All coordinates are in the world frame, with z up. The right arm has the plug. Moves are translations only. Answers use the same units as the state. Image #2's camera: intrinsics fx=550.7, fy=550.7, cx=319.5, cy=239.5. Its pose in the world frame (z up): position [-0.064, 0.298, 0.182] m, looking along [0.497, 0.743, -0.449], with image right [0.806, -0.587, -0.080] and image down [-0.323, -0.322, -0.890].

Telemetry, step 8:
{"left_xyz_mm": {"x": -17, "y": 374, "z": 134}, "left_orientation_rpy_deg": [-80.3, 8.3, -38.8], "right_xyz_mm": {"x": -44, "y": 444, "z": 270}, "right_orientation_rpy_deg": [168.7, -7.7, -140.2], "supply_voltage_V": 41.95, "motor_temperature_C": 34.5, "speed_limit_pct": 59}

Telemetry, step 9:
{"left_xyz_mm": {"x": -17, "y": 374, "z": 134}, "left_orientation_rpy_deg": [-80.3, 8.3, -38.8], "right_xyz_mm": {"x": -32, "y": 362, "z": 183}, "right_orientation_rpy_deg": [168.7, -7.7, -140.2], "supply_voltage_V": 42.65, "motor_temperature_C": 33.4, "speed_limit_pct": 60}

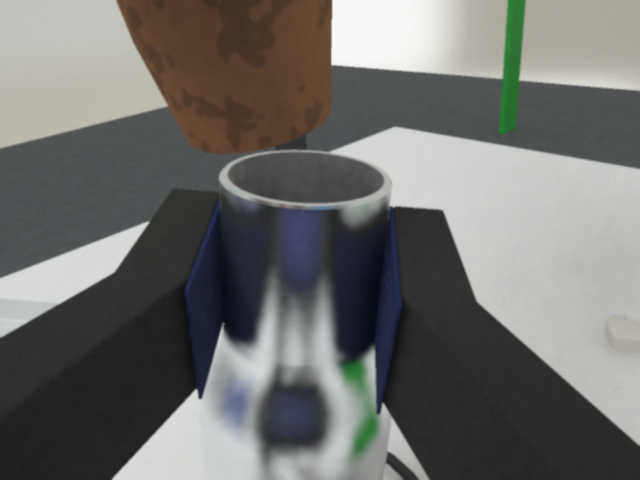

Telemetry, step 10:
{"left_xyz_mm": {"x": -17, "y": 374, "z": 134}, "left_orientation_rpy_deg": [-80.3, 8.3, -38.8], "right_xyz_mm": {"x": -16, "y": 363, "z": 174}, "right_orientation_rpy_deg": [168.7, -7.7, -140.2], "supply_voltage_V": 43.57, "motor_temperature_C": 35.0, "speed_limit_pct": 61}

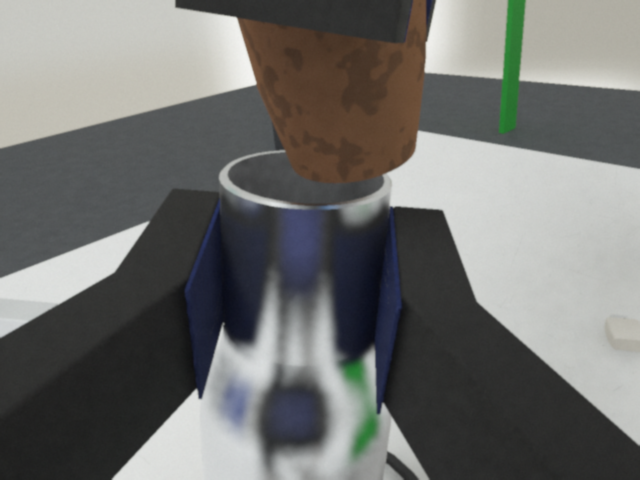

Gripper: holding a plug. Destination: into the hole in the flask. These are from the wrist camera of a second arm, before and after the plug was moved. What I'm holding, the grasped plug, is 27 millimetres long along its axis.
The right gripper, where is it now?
{"x": -16, "y": 363, "z": 174}
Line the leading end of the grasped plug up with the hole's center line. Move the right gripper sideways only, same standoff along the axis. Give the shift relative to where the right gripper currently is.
{"x": -5, "y": 6, "z": 1}
